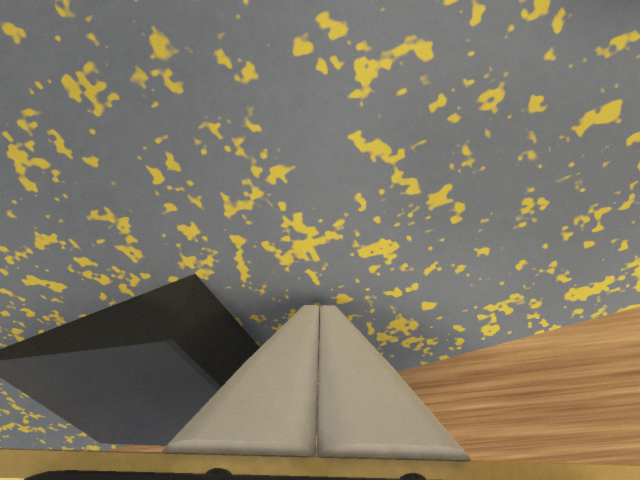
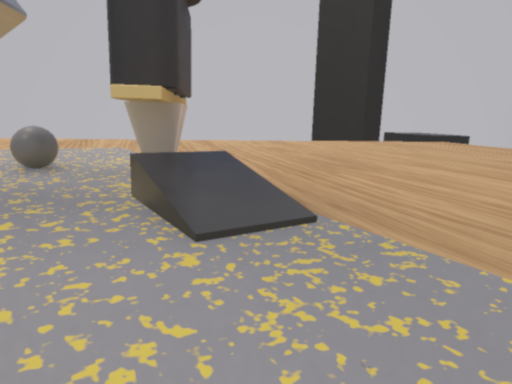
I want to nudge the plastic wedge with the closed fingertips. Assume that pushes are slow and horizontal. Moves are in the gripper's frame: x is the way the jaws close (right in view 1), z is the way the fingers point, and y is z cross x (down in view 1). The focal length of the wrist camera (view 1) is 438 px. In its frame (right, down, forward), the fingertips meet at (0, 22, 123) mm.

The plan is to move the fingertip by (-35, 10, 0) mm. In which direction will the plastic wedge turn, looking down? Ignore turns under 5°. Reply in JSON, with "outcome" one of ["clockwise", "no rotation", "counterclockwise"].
{"outcome": "counterclockwise"}

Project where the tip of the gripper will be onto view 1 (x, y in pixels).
(200, 340)

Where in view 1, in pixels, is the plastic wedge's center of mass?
(159, 381)
